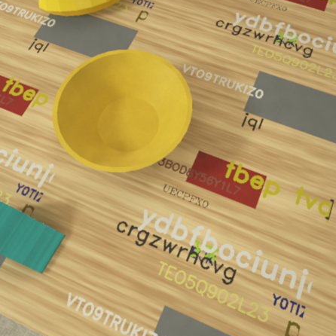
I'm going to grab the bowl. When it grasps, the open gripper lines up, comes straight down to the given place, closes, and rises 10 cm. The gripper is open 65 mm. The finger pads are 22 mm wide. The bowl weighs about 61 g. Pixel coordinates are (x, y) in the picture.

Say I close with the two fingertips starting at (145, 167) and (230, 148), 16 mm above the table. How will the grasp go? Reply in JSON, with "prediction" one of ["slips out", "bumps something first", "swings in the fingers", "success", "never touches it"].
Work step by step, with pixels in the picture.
Way in: a finger hits the bowl at (138, 169).
Answer: {"prediction": "bumps something first"}
